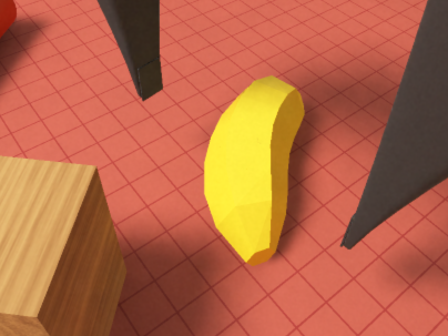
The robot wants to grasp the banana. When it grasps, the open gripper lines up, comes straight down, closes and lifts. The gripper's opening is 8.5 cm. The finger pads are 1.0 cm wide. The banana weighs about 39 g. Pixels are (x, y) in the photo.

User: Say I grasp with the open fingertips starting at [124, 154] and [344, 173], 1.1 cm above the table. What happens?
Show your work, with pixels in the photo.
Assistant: Way in: clear.
The fingers overlap it by 1.7 cm from their tips.
Width at the pads: 3.1 cm
Once gripped, the pads press on it head-on.
Weight: about 39 g
Center of mass: [256, 148], 1.0 cm horizontally from the middle of where it's gripped
The pads can hold that.
Answer: It's held firmly, and lifts cleanly.
